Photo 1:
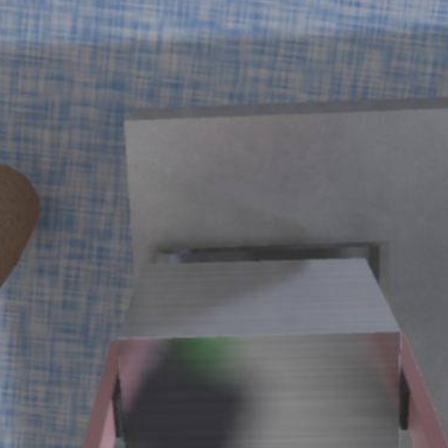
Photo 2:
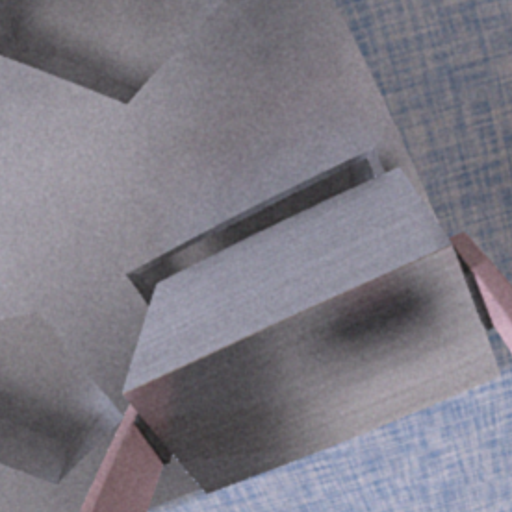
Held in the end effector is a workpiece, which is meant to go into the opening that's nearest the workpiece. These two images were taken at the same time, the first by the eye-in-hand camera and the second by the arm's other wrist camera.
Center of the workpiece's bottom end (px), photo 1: (255, 310)
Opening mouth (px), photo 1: (274, 301)
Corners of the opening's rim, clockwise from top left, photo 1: (164, 257), (381, 249), (381, 345), (169, 353)
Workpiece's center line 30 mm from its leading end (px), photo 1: (259, 375)
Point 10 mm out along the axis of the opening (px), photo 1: (276, 319)
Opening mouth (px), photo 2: (277, 269)
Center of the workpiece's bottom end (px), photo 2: (301, 276)
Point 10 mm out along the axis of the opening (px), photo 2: (278, 291)
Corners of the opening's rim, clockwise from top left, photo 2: (138, 277), (368, 160), (416, 263), (200, 364)
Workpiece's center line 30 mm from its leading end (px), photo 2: (311, 358)
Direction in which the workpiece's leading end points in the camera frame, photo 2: [-0.06, -0.53, 0.84]
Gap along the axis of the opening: 6.4 mm
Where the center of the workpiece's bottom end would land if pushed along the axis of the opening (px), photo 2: (300, 263)
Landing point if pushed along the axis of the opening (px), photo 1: (254, 298)

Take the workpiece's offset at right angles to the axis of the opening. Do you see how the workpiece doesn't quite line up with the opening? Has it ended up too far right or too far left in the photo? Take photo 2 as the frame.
It's ended up too far right.

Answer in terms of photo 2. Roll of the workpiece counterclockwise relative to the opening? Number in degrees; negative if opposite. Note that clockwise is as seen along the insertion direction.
-1

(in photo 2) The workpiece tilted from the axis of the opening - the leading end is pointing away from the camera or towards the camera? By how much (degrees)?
0 degrees

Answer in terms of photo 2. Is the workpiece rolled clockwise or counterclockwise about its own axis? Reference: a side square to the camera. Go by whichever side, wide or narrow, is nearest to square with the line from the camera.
Counterclockwise

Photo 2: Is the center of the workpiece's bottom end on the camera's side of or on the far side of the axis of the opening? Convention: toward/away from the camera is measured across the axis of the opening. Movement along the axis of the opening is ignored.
Camera's side
